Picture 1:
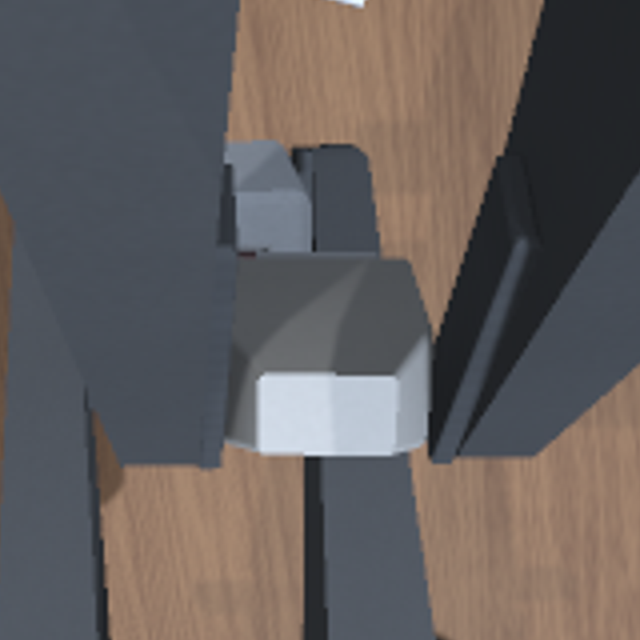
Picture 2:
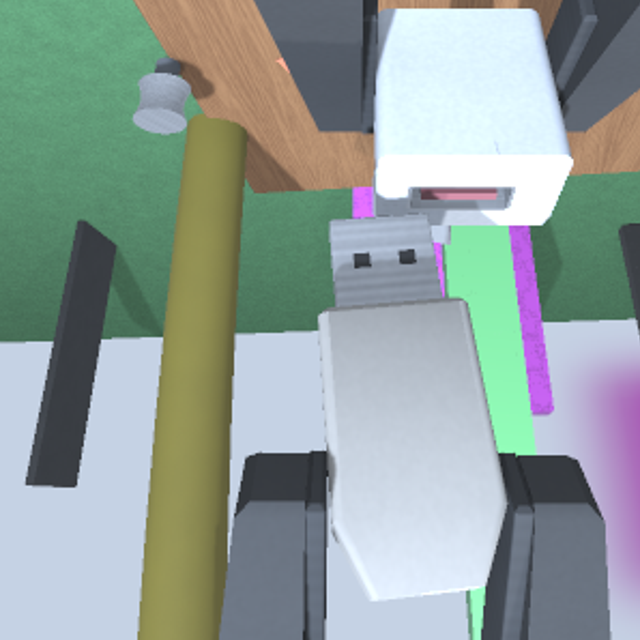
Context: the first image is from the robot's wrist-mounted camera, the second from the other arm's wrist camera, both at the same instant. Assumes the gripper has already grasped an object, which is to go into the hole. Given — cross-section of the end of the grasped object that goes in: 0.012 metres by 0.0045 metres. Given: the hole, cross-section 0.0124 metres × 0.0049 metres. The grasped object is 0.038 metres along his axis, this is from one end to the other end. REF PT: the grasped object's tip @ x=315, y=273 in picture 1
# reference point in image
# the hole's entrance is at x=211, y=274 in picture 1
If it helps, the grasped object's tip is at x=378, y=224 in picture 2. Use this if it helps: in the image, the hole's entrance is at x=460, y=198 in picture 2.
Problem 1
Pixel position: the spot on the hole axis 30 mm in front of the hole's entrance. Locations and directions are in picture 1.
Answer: x=228, y=382
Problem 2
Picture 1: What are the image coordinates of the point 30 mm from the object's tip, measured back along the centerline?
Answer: x=323, y=378
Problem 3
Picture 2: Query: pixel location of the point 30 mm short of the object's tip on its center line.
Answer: x=413, y=496
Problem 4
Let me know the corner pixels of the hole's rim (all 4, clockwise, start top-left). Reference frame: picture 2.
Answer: x=412, y=187, x=512, y=187, x=506, y=208, x=409, y=208
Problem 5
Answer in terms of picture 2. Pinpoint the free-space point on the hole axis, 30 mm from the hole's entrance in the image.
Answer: x=487, y=457
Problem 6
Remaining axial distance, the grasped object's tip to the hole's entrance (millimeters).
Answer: 3 mm
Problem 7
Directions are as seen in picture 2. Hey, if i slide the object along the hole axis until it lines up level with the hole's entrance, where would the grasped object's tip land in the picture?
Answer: x=377, y=200
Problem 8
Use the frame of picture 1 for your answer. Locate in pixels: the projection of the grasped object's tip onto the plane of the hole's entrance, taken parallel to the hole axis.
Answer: x=311, y=263
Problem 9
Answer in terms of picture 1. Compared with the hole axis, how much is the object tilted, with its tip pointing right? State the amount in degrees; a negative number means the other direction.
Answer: 5
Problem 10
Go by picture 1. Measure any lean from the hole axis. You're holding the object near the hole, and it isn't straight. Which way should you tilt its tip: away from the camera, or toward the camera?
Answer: toward
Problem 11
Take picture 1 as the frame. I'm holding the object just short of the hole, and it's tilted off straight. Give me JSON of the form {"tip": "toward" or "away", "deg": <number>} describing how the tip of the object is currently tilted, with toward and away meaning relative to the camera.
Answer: {"tip": "away", "deg": 3}
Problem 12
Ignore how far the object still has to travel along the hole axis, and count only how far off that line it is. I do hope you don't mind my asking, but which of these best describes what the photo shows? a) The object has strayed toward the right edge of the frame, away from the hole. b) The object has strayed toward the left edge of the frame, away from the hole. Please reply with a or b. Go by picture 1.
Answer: a
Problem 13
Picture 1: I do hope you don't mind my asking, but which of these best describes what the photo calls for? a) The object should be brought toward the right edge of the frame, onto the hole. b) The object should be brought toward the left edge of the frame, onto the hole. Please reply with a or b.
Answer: b
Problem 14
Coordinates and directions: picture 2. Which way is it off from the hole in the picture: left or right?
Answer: Left
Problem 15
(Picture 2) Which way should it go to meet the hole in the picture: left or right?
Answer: Right
